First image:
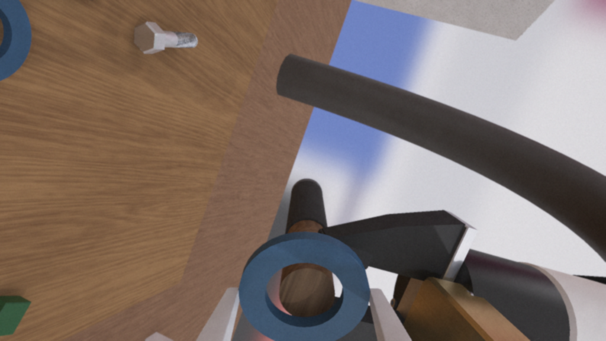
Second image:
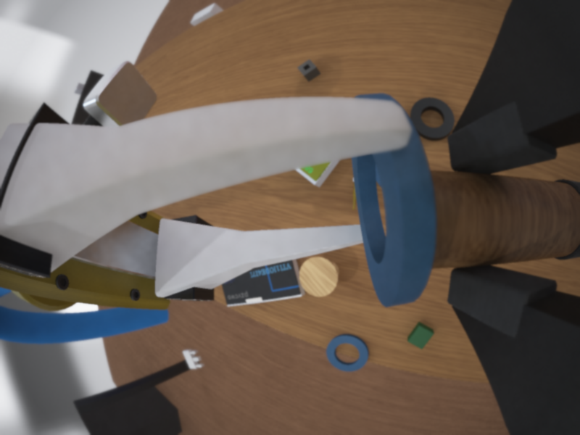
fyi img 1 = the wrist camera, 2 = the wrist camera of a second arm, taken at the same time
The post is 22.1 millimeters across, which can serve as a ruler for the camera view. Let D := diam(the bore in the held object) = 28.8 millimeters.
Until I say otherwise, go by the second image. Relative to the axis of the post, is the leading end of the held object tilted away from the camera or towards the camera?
Away

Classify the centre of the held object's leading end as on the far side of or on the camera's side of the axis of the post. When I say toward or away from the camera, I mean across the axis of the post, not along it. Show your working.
The second image: leading end at [390, 198], post at [411, 219]
The first image: leading end at [304, 286], post at [307, 294]
Let g be the gap along the axis, d the offset away from the second image's camera, and s the offset downward in the second image
s ≈ -4.7 mm
In the second image it looks 4.8 mm out along the axis: 0.96 g + 0.29 d + 0.01 s = 4.8
In the first image it looks -1.0 mm across the axis (right is positive): -0.92 d - 0.38 s = -1.0
Solving: g = 4.1 mm, d = 3.0 mm
Answer: Far side

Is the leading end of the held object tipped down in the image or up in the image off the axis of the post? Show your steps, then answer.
Leading end at [390, 198]
10 mm back along its center line: [349, 204]
If it were straight, that would be at [349, 198]
The difference has a component of 5.7 px down in the image
At about 4.31 px/mm, that's 5.7 / 4.31 = 1.3 mm
Its rear end leans asin(1.3 / 10) = 7° that way, so its leading end points up in the image
Answer: Up
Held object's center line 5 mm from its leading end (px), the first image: [304, 295]
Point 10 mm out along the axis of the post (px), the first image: [307, 308]
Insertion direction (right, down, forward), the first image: [0.01, -0.21, 0.98]
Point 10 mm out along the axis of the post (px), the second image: [368, 219]
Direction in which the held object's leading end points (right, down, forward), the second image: [0.98, -0.14, -0.15]
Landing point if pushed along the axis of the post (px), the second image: [407, 198]
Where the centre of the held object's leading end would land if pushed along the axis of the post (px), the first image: [304, 281]

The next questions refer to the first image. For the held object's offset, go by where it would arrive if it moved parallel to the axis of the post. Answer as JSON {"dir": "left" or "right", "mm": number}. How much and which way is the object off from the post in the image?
{"dir": "left", "mm": 1.1}

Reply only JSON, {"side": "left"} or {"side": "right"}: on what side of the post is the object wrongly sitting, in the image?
{"side": "left"}

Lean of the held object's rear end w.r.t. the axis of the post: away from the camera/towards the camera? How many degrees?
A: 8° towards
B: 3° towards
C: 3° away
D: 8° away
D
